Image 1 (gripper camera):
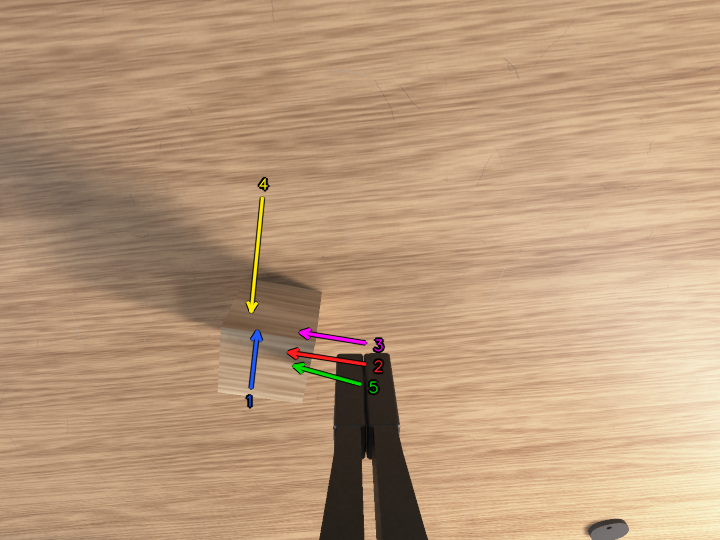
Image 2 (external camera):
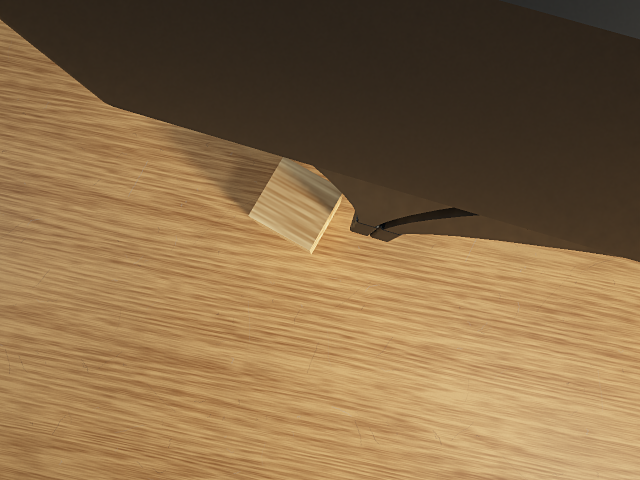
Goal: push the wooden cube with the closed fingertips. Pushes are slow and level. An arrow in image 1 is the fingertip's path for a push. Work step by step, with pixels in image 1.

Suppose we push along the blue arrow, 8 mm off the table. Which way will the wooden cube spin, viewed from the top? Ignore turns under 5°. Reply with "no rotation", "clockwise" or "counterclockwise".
Center of mass: [273, 338]
Path: [251, 387] to [257, 331]
Looking along the push, its line passes 8 mm left of the center of mass.
Pushing on the left turns it clockwise.
Answer: clockwise
